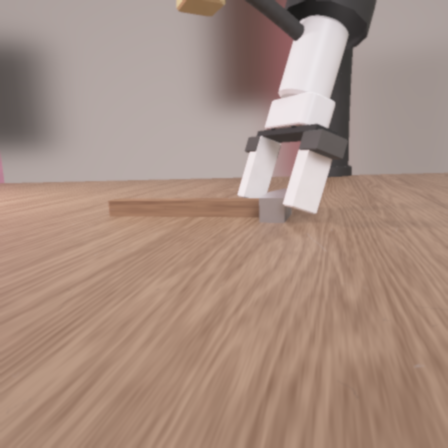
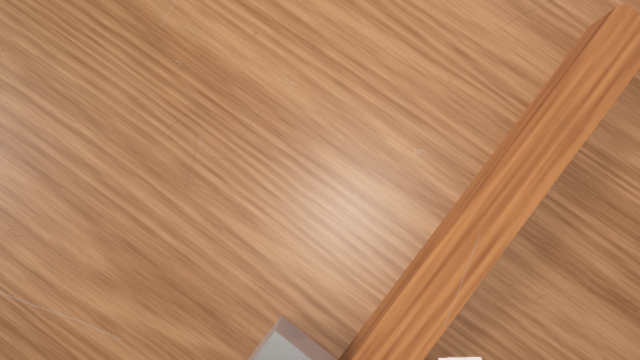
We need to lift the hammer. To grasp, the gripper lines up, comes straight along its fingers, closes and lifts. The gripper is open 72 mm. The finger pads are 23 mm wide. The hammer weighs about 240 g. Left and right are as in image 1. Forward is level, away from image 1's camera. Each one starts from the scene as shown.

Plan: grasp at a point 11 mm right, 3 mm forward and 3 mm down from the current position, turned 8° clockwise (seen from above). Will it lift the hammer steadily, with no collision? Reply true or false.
false

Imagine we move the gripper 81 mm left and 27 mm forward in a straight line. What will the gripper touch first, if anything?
The hammer

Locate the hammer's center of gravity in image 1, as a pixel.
(266, 205)

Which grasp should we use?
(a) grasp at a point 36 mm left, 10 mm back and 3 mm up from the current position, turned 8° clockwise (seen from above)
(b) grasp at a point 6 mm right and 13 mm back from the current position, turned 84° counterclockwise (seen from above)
(b)
